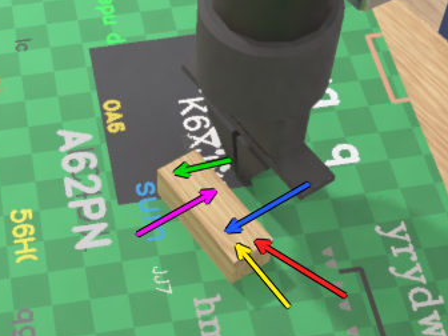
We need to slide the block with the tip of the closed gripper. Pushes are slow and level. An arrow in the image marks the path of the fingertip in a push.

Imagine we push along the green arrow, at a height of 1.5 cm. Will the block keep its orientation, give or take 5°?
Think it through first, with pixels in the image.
The push goes from (229, 160) to (176, 172).
In the image, it goes mostly left.
The center of mass is at (213, 215).
The push's line passes above the center of mass.
Pushing left, above the center of mass, turns it counterclockwise.
Answer: No.
